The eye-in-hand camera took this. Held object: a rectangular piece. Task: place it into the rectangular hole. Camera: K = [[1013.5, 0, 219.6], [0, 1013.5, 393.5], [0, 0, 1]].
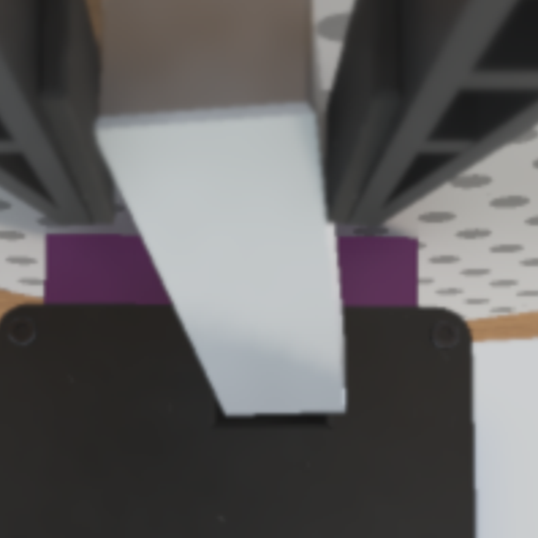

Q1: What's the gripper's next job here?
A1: Swing the rectangular piece's back end 8.4° right and 11.8° down in the image, pivoting on its leading end. Shift the rectangular piece 2 mm left. Then push it straight in.
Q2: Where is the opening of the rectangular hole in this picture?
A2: [272, 381]
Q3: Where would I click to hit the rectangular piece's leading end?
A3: [285, 372]
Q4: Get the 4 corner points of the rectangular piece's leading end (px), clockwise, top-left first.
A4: [231, 338], [338, 334], [340, 408], [230, 411]
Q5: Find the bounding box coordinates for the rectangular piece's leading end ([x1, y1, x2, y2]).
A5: [230, 334, 340, 411]
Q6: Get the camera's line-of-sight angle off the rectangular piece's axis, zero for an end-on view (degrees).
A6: 20.4°
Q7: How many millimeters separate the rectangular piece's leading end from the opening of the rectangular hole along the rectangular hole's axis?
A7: Hard to tell from nearly end-on: roughly 1 to 21 mm. A side view would settle it.
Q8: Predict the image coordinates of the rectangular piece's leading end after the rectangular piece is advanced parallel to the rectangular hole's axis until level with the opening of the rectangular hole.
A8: [281, 381]
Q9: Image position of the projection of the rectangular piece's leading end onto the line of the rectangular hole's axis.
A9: [275, 372]
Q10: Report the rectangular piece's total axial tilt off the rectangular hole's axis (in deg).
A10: 14.6°
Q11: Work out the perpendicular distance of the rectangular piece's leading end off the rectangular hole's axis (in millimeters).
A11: 2 mm
